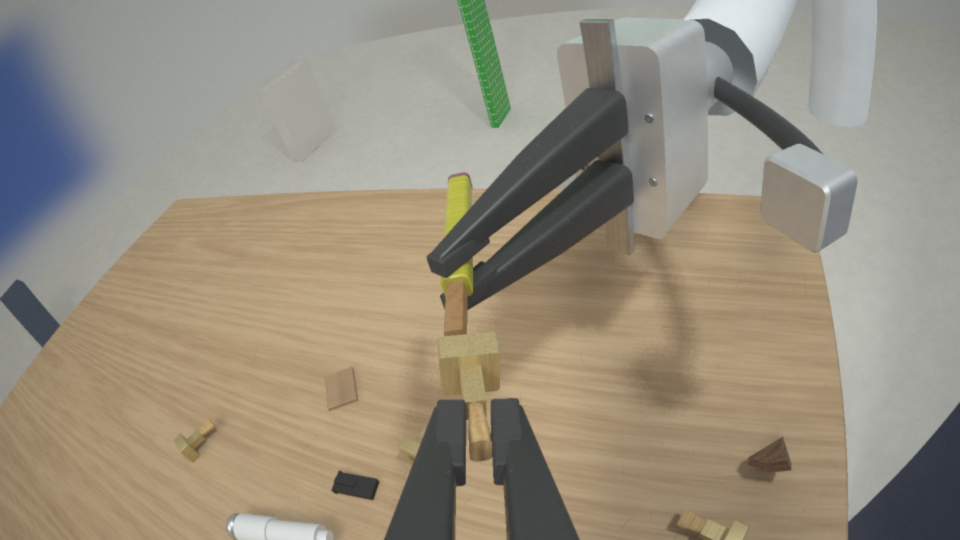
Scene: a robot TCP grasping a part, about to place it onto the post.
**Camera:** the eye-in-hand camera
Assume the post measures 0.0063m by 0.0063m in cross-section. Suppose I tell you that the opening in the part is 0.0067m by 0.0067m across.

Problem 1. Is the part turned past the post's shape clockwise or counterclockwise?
clockwise

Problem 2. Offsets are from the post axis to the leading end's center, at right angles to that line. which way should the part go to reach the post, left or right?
left

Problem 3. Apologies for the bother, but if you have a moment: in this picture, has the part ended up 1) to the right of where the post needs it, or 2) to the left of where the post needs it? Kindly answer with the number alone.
1

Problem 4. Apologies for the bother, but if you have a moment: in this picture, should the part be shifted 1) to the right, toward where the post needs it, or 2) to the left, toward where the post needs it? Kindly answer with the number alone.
2

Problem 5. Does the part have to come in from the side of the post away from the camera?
No

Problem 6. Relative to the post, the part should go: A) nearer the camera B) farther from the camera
B

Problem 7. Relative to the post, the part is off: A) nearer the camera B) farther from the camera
A

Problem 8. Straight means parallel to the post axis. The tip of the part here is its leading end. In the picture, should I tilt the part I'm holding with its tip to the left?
No

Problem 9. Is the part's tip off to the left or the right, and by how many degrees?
The left, 5.9°
